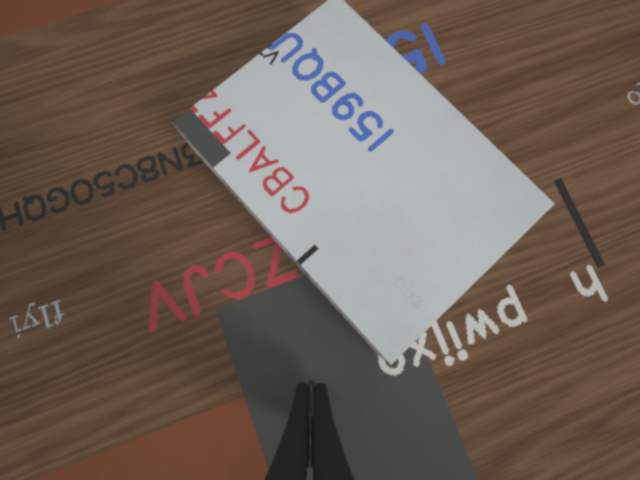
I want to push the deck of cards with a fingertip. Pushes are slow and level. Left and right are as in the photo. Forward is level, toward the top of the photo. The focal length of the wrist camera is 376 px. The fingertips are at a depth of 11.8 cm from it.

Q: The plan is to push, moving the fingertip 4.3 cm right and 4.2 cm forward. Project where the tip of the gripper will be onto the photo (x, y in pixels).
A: (440, 269)

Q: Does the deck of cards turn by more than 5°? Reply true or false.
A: true

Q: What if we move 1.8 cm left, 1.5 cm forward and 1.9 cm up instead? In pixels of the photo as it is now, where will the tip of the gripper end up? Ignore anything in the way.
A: (245, 363)
